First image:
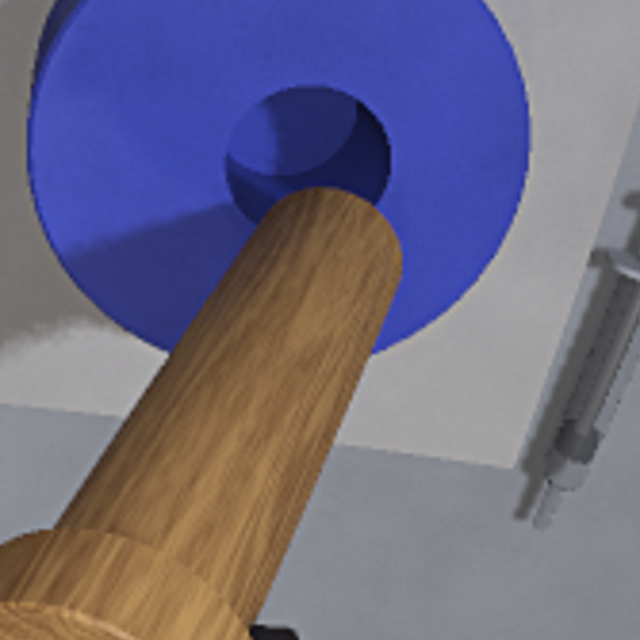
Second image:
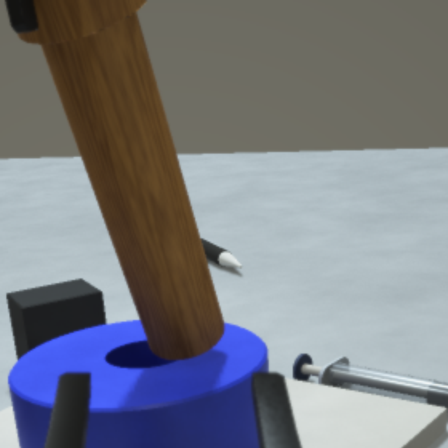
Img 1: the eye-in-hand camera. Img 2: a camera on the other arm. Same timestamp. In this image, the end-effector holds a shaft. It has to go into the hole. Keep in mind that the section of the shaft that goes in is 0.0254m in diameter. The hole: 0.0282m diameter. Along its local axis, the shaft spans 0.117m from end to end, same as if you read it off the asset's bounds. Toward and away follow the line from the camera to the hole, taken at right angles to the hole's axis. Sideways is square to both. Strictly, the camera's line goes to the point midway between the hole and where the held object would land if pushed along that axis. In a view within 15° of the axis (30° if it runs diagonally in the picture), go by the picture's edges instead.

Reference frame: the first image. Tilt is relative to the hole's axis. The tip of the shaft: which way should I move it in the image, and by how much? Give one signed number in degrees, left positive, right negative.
20.1°

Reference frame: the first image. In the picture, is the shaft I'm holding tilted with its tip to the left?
No

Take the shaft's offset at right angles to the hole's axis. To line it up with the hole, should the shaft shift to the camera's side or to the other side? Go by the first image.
the camera's side

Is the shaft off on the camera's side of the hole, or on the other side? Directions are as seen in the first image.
the other side

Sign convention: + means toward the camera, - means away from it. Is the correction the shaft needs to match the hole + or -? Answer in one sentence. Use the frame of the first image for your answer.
The correction is +.
